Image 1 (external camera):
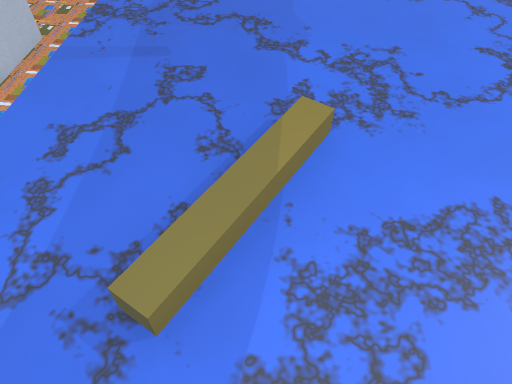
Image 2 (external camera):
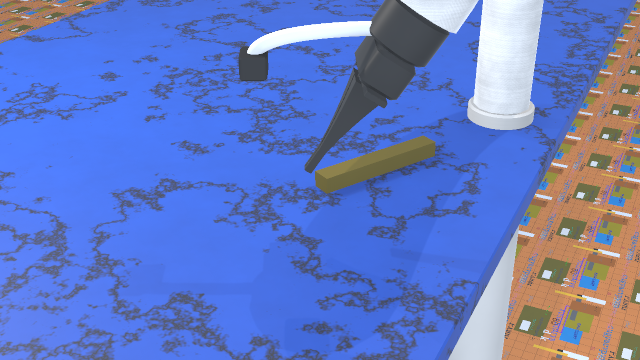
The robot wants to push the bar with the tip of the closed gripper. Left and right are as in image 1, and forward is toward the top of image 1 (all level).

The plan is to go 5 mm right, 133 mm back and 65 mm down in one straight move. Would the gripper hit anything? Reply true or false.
true
